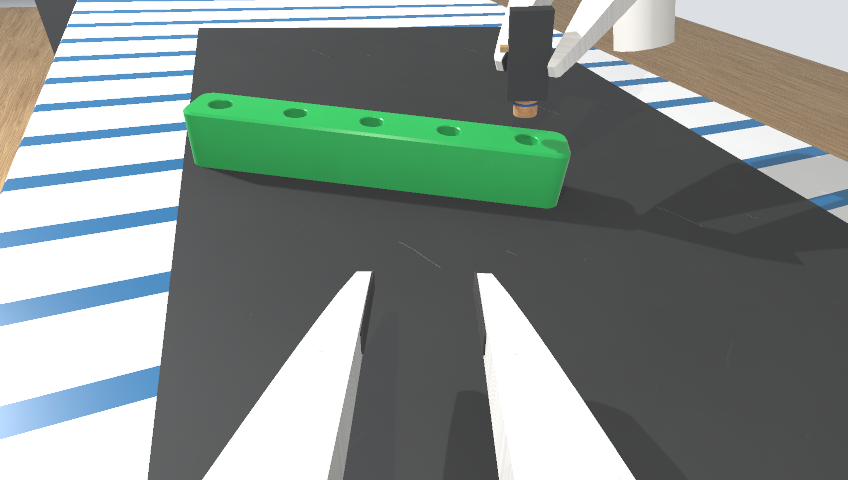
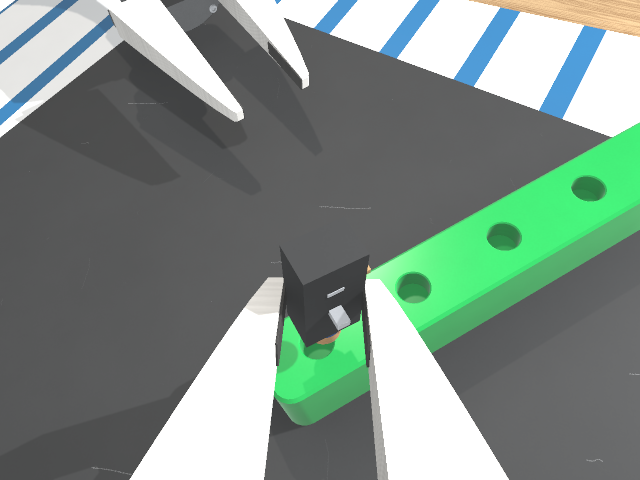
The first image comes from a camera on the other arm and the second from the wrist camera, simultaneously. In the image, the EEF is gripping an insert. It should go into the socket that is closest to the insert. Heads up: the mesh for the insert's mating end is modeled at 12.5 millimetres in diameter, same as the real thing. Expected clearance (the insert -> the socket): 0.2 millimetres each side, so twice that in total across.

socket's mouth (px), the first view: (526, 139)
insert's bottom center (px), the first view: (524, 114)
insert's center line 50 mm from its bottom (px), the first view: (531, 10)
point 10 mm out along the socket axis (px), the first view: (530, 122)
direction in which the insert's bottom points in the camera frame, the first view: [0.05, 0.84, 0.54]
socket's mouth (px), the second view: (316, 342)
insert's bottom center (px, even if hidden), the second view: (323, 328)
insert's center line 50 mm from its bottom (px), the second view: (324, 251)
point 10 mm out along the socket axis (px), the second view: (312, 331)
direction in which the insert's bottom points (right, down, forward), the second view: [-0.01, 0.55, 0.84]
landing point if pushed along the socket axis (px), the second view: (327, 342)
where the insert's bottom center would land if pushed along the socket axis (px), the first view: (520, 136)

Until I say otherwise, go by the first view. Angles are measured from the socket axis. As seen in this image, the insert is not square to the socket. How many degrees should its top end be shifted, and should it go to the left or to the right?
8 degrees, to the right

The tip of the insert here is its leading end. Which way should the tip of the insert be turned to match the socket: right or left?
Left

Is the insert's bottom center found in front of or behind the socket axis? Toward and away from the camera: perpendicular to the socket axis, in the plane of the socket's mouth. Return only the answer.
behind

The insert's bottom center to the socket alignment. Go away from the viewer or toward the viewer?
toward

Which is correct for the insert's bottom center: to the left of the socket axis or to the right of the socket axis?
left

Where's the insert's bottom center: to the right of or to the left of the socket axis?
left

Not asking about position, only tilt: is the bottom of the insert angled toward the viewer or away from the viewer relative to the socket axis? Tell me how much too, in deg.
toward, 2 degrees
